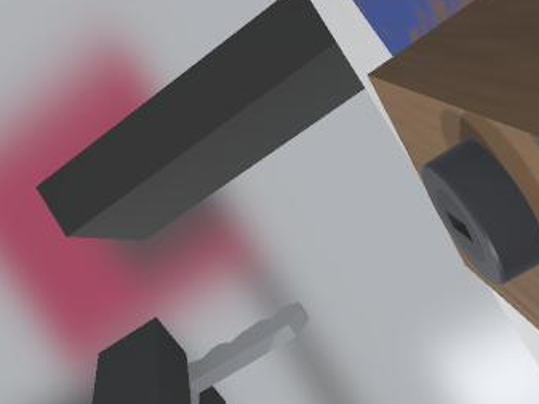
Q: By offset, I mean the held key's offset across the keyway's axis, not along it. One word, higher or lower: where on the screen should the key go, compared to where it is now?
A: lower
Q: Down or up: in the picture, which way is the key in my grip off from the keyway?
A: up
